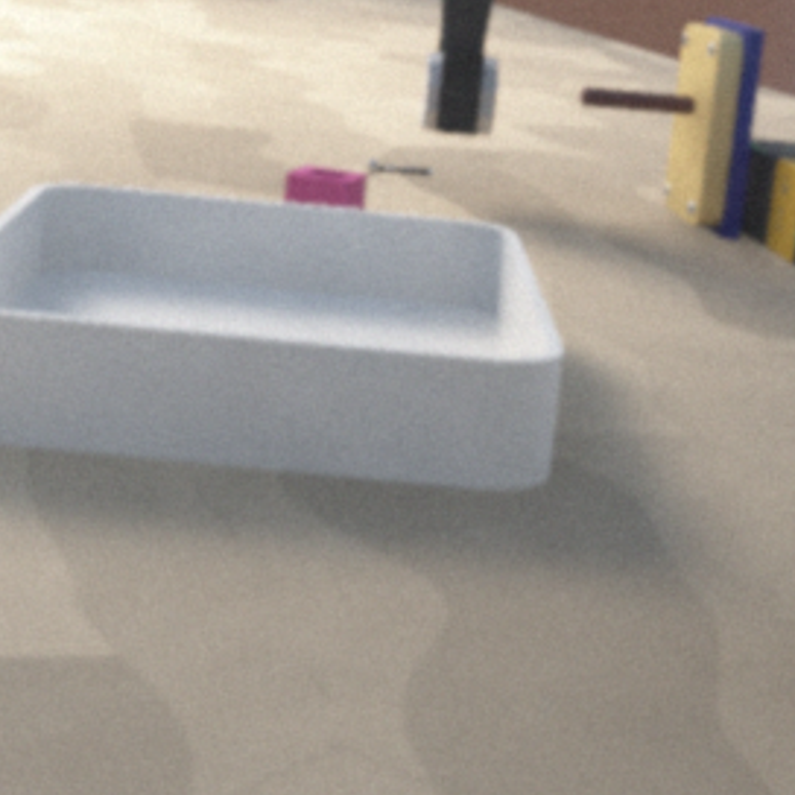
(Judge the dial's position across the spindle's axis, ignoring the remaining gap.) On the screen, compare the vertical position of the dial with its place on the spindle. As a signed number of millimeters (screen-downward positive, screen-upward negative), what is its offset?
+3 mm
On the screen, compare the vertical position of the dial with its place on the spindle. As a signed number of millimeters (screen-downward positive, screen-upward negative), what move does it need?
-3 mm
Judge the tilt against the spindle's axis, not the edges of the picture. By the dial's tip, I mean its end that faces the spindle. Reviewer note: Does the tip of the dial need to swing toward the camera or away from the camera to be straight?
The tip needs to swing 5° away from the camera.
